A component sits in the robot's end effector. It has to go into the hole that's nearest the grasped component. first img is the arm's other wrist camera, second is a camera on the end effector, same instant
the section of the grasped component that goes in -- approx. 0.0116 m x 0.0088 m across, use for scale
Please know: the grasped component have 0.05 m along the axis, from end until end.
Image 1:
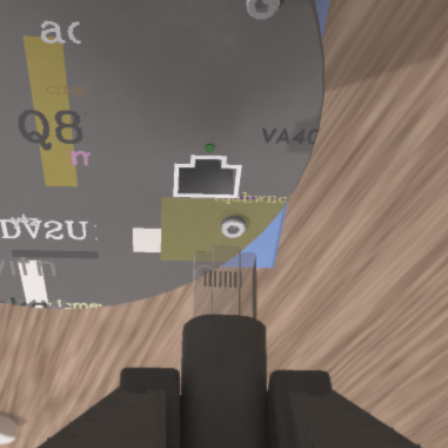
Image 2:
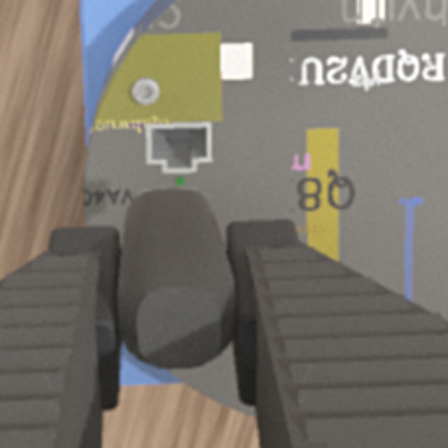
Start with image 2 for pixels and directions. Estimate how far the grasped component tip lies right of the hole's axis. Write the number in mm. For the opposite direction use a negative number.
-3
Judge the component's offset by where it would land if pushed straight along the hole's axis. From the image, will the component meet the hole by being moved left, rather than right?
No
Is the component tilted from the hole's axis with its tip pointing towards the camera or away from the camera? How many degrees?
13 deg away
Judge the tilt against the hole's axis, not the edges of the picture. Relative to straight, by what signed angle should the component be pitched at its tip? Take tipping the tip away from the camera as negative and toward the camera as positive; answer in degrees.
+13°
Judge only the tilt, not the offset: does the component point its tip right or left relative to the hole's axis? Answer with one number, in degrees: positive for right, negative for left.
-1
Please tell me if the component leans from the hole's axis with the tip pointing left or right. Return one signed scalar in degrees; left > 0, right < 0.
1
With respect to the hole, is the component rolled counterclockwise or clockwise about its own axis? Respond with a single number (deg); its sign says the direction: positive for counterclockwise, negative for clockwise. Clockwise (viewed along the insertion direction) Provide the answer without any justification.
0
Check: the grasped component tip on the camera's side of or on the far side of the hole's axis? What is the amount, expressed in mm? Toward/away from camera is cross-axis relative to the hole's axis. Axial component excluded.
1 mm to the far side
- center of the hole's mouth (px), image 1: [206, 181]
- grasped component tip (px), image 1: [224, 260]
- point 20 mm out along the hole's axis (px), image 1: [208, 249]
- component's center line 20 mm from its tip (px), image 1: [223, 355]
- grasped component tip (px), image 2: [167, 206]
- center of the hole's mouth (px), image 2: [179, 143]
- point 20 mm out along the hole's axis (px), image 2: [181, 188]
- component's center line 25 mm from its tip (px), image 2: [172, 254]
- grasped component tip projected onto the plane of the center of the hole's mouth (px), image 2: [166, 149]
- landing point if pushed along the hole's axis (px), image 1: [220, 176]
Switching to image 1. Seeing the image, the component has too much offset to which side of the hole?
The right
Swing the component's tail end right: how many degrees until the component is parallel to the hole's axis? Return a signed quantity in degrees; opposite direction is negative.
3
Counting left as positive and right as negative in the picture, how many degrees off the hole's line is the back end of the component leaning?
3°
